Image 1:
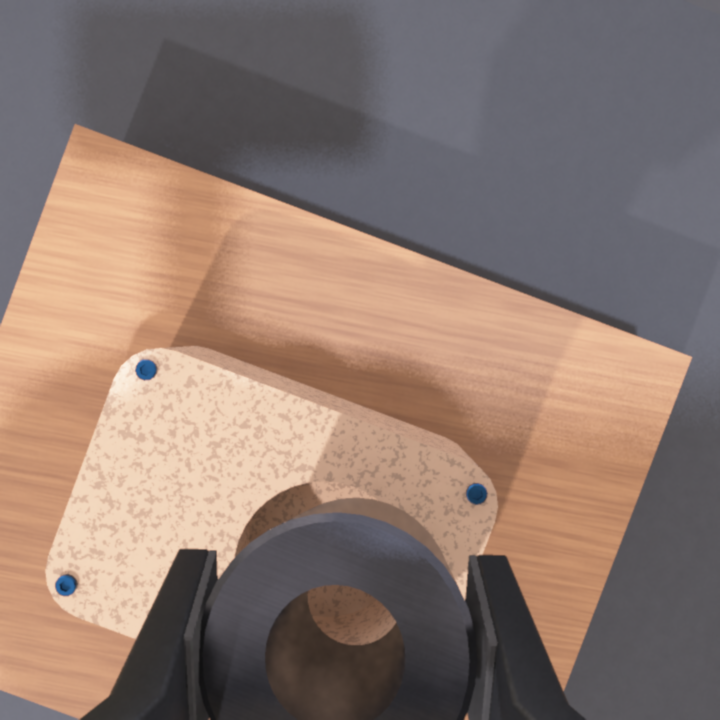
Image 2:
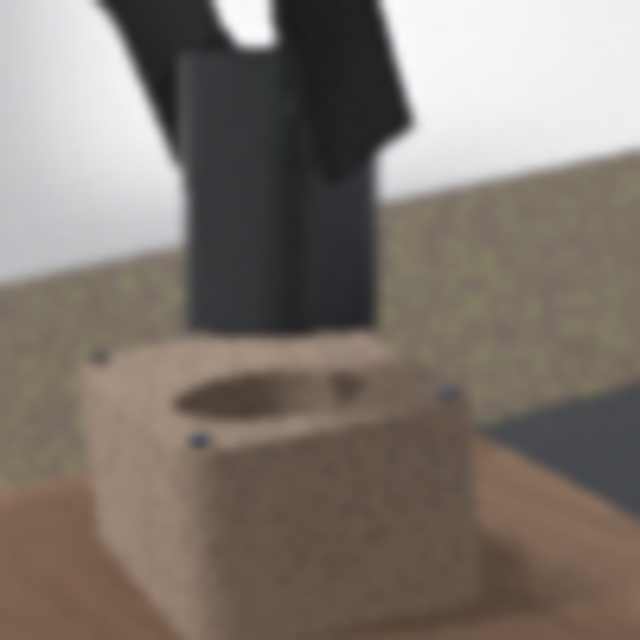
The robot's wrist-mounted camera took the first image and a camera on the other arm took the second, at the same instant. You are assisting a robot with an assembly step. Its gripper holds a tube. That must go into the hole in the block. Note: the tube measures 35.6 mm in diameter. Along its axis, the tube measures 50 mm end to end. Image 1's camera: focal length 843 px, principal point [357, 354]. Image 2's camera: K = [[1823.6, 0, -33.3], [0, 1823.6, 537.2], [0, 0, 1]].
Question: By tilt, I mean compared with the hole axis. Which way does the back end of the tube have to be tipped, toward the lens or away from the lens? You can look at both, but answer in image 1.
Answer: Away from the lens
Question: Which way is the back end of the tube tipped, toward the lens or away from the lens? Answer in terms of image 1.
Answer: Toward the lens
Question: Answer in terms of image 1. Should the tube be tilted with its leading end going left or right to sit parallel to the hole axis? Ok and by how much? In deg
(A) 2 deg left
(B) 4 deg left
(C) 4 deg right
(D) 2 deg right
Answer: B
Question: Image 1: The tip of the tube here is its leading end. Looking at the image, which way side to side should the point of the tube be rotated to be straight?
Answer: Left
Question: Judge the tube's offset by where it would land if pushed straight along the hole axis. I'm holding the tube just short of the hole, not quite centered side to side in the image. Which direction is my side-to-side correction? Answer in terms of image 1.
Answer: Leftward.
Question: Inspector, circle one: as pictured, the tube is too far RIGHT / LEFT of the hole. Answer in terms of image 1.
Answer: Right
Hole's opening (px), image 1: [323, 570]
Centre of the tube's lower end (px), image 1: [355, 595]
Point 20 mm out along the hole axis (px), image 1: [319, 602]
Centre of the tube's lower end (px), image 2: [280, 329]
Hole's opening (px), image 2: [267, 393]
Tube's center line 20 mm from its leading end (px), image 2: [280, 217]
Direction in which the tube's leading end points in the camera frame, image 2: [0.04, 0.98, 0.20]
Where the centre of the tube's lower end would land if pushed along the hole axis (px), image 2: [287, 399]
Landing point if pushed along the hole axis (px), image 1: [355, 574]
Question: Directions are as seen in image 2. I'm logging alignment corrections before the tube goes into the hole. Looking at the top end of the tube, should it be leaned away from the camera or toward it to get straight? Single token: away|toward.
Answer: toward
